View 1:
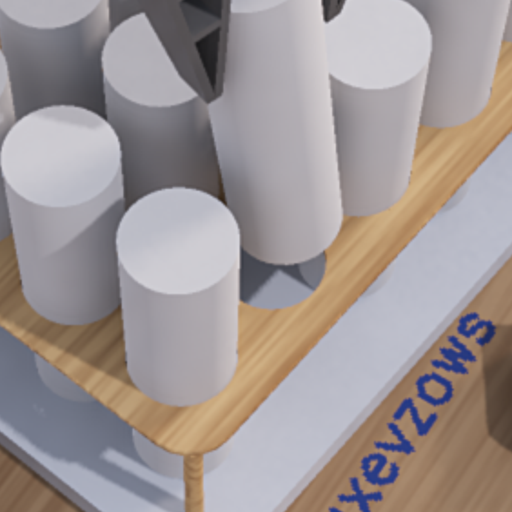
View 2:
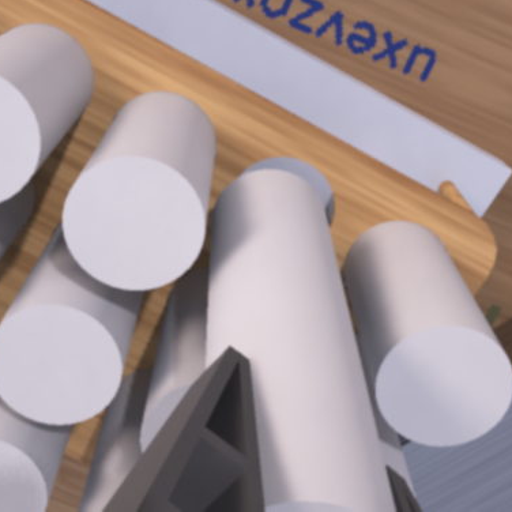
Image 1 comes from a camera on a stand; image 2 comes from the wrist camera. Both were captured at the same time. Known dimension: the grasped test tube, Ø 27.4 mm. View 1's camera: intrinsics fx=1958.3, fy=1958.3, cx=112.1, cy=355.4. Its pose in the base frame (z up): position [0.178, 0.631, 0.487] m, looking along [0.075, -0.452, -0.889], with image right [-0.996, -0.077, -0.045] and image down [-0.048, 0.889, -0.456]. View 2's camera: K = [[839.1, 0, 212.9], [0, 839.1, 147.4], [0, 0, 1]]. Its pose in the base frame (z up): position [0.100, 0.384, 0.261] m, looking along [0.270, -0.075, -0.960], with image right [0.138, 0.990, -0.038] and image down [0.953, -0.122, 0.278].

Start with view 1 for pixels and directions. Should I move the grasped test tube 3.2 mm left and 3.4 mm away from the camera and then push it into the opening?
Not yet. That move goes the wrong way. Tilt the grasped test tube's rear end 6° right, pivoting on its tip. Shift the grasped test tube 3.2 mm left and 3.4 mm towards the camera. Then slide it straight in.
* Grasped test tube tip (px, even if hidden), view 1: [286, 218]
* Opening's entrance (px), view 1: [271, 260]
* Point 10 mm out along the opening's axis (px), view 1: [272, 240]
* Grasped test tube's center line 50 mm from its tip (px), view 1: [269, 103]
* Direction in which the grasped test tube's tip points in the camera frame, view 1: [0.15, 0.45, 0.88]
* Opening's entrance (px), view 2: [281, 208]
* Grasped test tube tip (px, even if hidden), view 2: [268, 219]
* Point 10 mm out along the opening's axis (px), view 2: [282, 222]
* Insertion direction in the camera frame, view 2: [0.04, -0.28, 0.96]
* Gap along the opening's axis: 15.5 mm
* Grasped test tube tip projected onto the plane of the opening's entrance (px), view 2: [266, 197]
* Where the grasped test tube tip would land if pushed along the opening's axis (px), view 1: [284, 250]
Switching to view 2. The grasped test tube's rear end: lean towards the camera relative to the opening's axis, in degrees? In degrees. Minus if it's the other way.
-6
